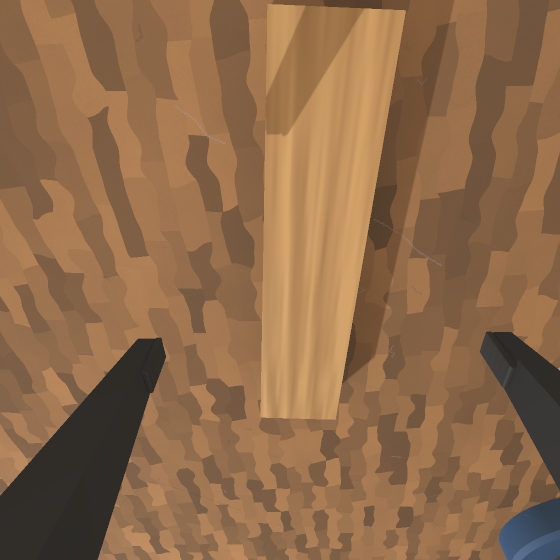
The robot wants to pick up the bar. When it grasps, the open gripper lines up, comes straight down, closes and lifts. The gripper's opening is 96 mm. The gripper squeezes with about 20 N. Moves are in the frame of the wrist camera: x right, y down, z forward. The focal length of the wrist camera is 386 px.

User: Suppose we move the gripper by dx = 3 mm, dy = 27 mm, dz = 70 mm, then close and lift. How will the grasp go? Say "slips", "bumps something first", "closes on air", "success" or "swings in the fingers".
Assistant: success

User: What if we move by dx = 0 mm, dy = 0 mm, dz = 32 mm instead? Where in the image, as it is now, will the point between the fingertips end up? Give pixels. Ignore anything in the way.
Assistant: (312, 330)

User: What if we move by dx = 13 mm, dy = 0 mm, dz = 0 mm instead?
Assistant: (364, 344)

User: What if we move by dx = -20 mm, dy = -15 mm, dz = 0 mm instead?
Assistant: (256, 292)

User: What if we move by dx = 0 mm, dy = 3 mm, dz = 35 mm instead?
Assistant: (312, 337)

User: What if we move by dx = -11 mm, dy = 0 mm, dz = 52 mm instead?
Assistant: (282, 324)

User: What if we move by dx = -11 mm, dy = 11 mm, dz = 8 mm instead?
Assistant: (285, 373)
